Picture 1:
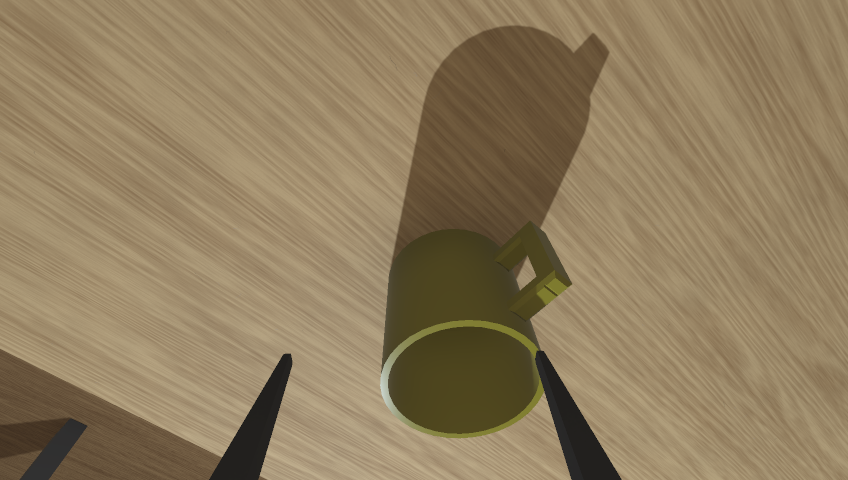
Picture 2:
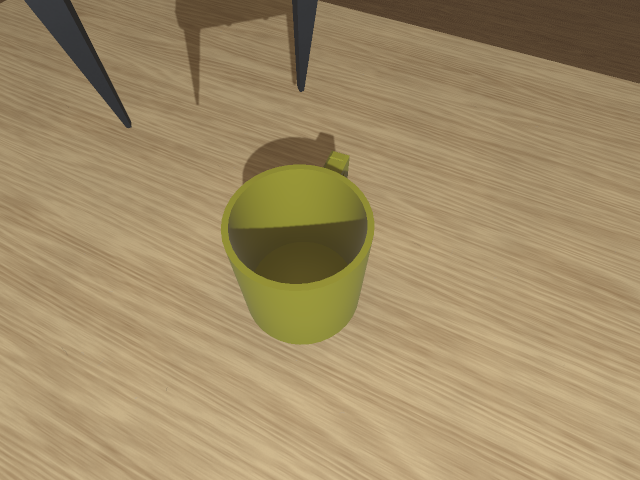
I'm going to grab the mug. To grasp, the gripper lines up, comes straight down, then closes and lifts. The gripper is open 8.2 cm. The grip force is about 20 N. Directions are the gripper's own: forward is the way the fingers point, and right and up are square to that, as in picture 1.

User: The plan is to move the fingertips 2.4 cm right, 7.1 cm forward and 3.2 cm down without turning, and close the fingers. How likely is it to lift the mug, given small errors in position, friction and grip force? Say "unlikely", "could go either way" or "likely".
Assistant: likely

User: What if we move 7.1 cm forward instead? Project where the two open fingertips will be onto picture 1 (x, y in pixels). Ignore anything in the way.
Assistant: [326, 248] and [500, 246]

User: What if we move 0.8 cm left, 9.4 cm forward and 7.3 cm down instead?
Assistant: [331, 332] and [468, 331]

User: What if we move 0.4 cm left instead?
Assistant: [278, 357] and [523, 355]

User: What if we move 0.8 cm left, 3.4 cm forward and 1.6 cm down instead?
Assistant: [296, 326] and [492, 324]
